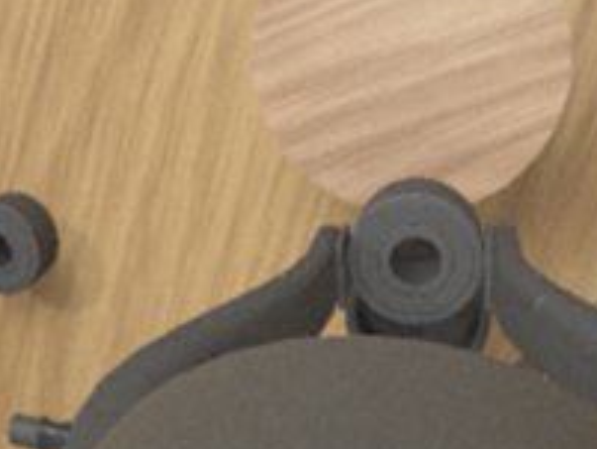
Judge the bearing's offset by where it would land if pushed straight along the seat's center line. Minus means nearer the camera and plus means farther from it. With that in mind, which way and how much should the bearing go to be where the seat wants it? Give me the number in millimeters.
+20.3 mm
